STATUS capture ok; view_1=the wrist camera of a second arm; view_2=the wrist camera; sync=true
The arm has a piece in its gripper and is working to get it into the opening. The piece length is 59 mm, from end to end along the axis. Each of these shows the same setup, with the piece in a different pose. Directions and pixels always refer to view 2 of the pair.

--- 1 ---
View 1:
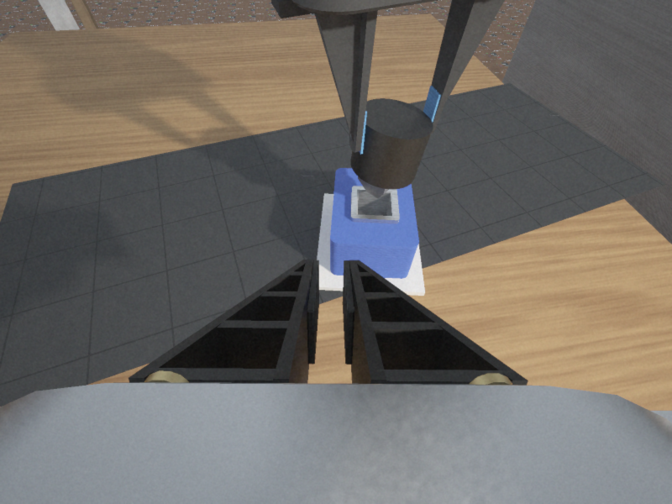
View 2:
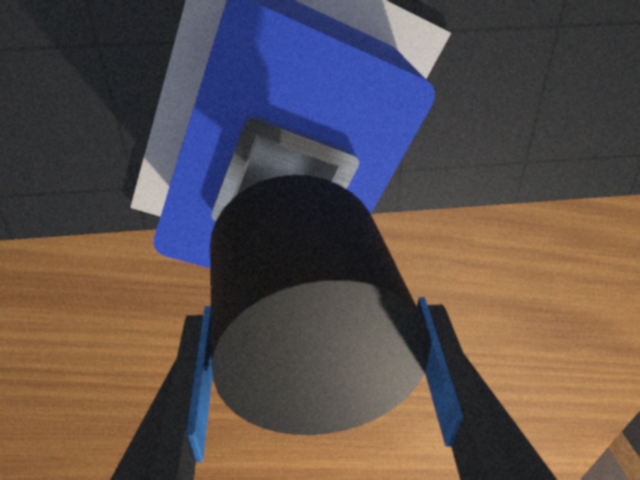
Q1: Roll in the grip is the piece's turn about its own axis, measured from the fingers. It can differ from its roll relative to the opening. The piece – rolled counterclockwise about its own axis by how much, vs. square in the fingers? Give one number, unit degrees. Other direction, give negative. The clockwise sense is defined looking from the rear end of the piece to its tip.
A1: 28.9
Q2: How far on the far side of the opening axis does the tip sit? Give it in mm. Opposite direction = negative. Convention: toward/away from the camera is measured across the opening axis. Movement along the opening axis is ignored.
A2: -0.2
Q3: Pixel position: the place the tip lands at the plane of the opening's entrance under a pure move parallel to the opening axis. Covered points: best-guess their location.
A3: (284, 189)
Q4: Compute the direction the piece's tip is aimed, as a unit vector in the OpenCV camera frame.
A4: [-0.19, -0.59, 0.79]

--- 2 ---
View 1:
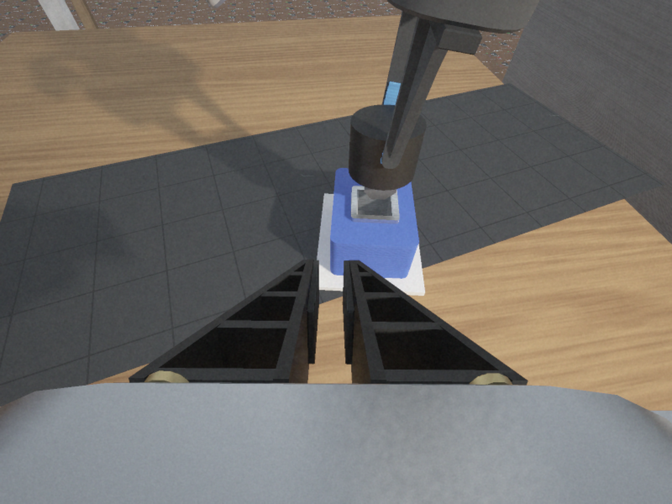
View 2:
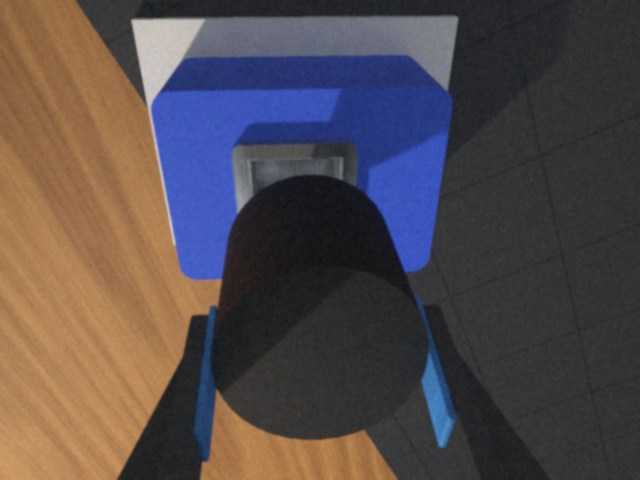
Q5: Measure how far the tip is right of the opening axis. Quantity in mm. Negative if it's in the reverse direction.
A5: 2.2
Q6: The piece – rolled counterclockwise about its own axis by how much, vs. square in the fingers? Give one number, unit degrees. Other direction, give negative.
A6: 0.0
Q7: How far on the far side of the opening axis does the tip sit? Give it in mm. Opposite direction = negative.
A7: 1.7
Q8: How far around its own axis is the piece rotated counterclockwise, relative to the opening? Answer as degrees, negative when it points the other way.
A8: 0.0
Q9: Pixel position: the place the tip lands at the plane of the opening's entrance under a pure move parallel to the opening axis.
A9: (303, 205)
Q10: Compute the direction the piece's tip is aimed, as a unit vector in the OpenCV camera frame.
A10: [-0.08, -0.54, 0.84]

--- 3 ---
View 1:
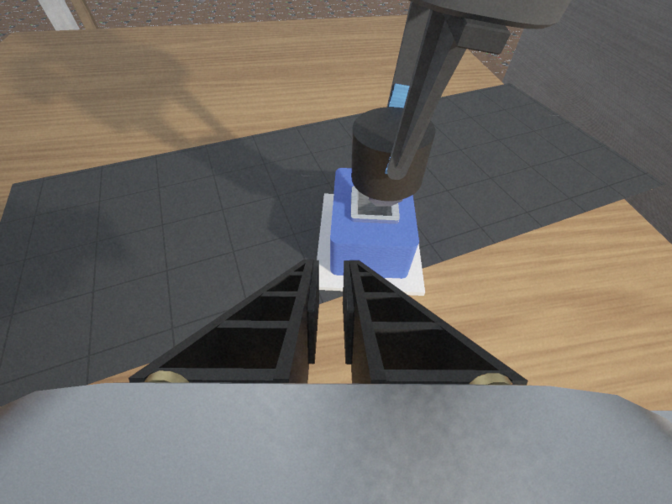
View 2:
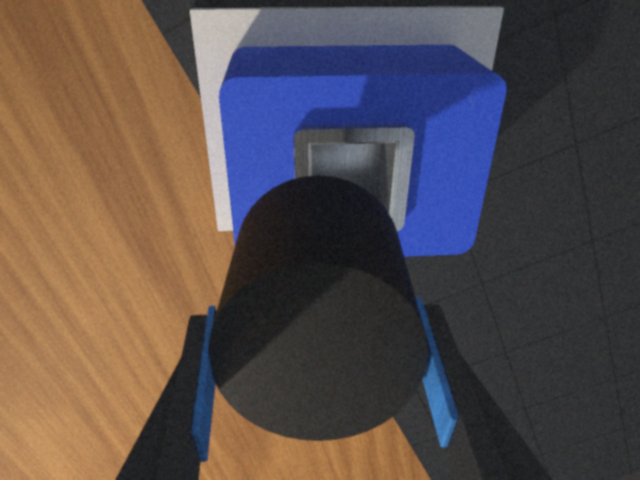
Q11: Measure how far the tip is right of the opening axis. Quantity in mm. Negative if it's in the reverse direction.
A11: -12.3
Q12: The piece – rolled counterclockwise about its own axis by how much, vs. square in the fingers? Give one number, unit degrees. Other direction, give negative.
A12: -0.1
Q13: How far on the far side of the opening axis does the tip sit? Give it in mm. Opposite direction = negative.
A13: 1.8
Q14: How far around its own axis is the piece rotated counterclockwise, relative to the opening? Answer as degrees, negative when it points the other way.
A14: 0.0
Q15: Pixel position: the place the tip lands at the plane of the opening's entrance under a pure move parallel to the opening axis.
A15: (315, 197)
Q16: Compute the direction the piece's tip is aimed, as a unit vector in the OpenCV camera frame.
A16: [0.00, -0.52, 0.85]

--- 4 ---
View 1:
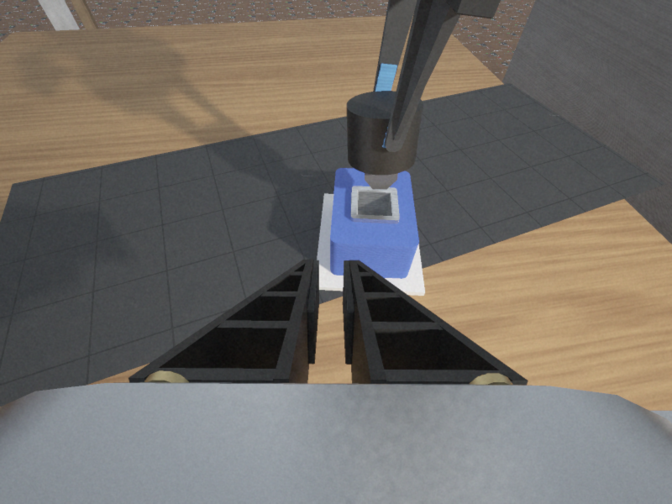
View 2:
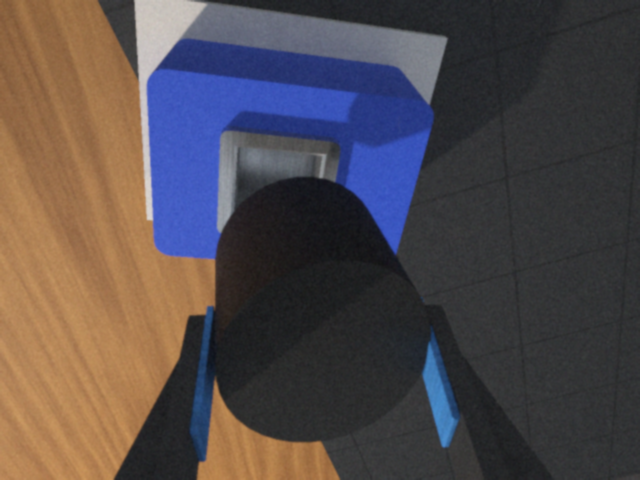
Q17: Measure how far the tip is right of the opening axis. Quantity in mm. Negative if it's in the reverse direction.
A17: 3.4
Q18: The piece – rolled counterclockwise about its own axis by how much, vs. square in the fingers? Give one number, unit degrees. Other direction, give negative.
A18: -9.1
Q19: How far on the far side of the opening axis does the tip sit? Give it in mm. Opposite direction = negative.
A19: 2.6
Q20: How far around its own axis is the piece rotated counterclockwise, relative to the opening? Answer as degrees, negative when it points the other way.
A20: -1.4
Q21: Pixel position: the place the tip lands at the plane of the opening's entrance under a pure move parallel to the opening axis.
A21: (287, 197)
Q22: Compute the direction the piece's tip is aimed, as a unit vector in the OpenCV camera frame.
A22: [-0.18, -0.50, 0.85]

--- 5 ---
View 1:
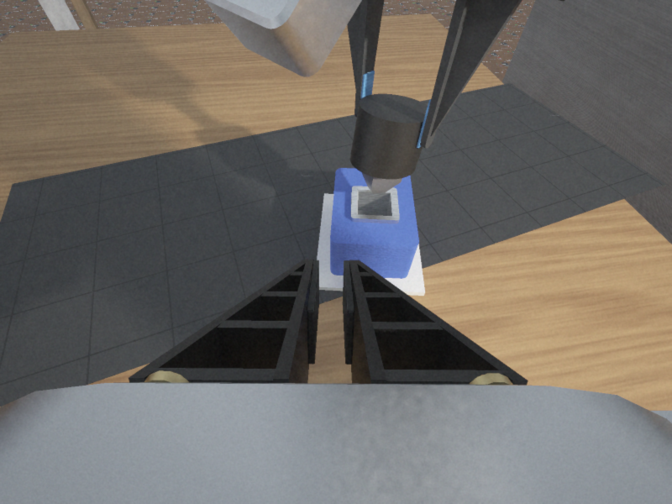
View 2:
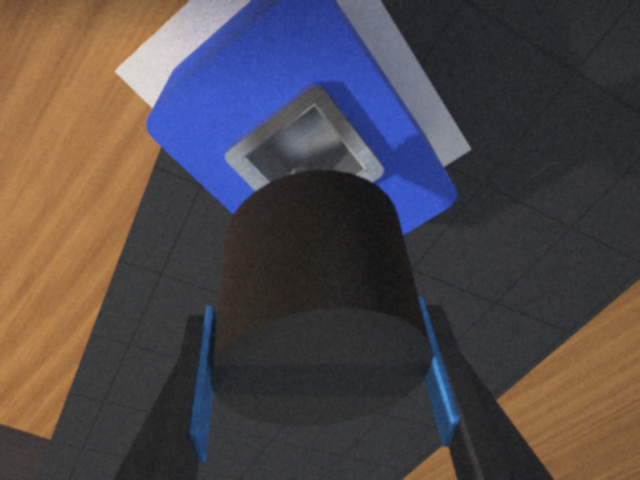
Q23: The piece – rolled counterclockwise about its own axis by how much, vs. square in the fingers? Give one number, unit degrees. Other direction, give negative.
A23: -31.0
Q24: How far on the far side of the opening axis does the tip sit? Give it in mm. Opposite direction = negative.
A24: -0.9
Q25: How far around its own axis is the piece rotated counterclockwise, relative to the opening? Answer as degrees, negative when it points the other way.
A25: 21.7
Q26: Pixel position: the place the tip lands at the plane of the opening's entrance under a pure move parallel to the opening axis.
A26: (305, 162)
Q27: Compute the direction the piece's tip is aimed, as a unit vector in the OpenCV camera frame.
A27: [-0.06, -0.72, 0.69]

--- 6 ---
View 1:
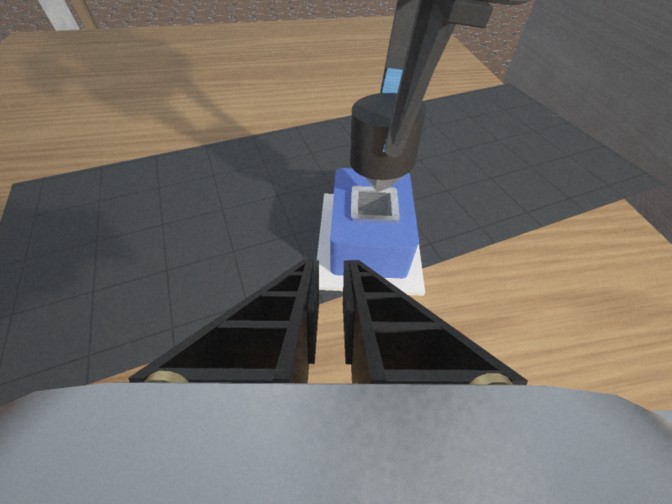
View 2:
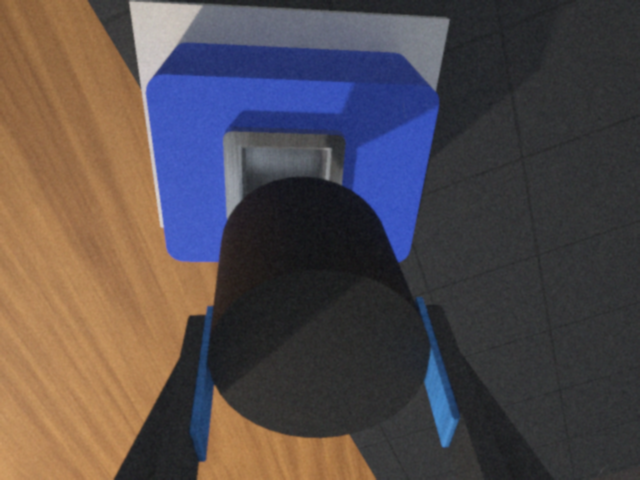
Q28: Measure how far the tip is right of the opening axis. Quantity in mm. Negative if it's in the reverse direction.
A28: 4.7
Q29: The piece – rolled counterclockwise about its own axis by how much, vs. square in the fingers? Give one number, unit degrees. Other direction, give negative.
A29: 27.4
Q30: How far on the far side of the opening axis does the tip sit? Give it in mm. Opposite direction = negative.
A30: 2.5
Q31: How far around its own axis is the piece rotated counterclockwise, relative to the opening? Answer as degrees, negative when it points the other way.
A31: 30.6
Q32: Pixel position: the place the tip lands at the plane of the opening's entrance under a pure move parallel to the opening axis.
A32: (299, 195)
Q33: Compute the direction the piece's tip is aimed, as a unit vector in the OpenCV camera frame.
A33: [-0.10, -0.54, 0.83]
